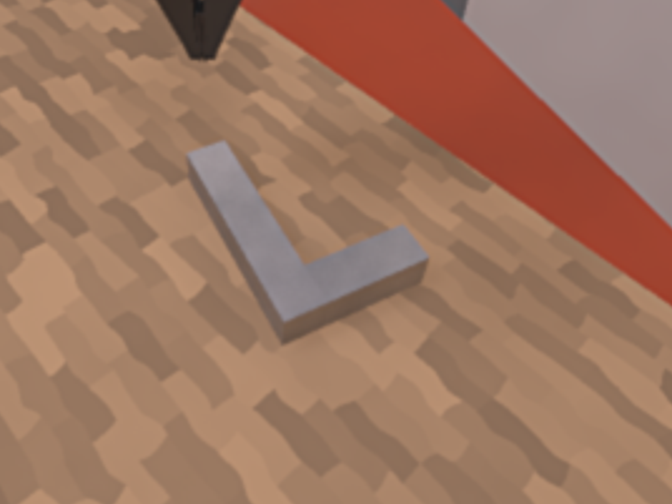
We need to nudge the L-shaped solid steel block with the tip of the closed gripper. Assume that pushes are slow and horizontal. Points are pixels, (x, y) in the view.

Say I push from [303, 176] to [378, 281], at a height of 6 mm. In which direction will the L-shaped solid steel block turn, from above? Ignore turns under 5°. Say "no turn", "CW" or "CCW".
CW

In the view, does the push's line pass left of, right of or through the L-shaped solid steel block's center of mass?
Right of it

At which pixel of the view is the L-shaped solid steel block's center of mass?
[287, 247]

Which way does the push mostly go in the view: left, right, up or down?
down
